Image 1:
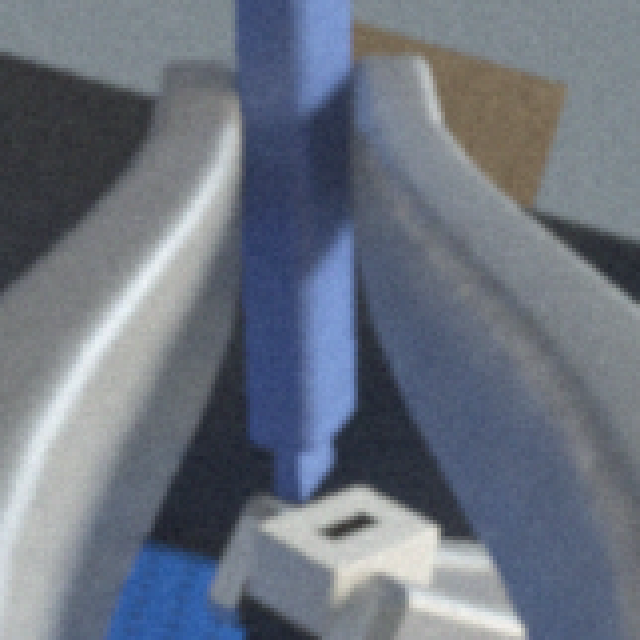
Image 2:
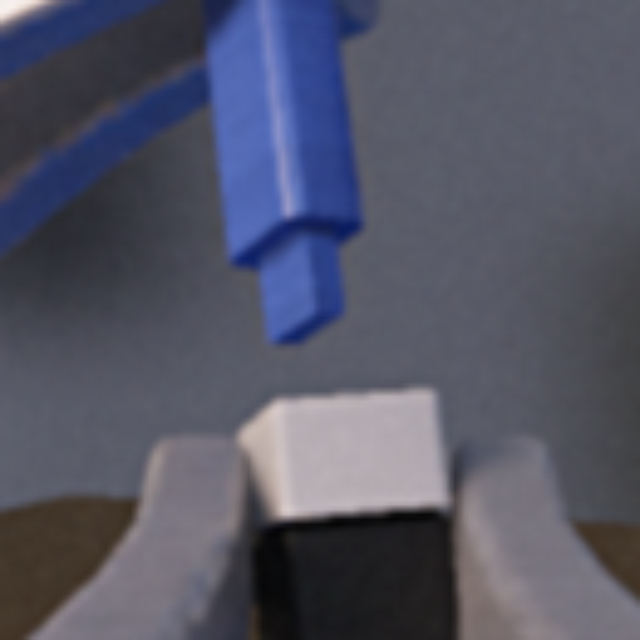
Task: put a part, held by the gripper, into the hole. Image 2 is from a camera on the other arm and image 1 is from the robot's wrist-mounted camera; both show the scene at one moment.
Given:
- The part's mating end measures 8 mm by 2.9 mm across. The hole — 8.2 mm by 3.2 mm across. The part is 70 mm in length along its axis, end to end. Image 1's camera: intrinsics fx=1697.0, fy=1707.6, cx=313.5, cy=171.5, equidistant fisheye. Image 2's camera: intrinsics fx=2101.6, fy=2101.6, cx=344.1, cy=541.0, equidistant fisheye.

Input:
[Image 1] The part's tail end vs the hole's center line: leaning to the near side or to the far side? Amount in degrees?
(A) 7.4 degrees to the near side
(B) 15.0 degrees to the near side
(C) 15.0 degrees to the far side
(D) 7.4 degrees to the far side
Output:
A

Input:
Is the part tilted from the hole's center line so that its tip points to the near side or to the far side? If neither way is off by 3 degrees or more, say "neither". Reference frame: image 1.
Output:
Far side

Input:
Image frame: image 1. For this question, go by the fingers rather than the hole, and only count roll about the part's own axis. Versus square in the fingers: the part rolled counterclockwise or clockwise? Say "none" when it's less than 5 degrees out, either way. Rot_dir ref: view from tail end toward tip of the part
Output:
Clockwise

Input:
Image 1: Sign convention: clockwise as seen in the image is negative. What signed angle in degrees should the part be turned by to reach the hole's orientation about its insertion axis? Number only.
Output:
-20.7

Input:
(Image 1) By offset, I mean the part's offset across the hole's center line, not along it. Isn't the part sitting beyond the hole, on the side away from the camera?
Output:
No

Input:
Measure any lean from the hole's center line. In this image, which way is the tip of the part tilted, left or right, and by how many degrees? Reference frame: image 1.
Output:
Right, 7.1 degrees

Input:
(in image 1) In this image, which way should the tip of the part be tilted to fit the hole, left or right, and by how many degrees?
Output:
Left, 7.1 degrees
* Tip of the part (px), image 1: (304, 481)
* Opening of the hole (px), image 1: (348, 526)
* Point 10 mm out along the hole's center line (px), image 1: (359, 447)
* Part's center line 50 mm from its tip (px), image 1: (293, 40)
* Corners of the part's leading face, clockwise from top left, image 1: (306, 460), (331, 465), (301, 503), (276, 497)
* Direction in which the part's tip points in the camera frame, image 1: [0.02, 0.92, 0.39]
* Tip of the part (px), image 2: (306, 328)
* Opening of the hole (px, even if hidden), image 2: (334, 411)
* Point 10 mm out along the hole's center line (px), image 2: (322, 287)
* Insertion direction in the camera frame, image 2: [0.10, 0.99, -0.06]
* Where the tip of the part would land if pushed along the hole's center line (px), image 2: (316, 425)
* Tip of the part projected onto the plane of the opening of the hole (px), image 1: (296, 546)

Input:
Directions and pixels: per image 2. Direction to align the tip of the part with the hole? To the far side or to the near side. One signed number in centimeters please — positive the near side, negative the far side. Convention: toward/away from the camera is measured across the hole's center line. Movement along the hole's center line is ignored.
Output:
0.83
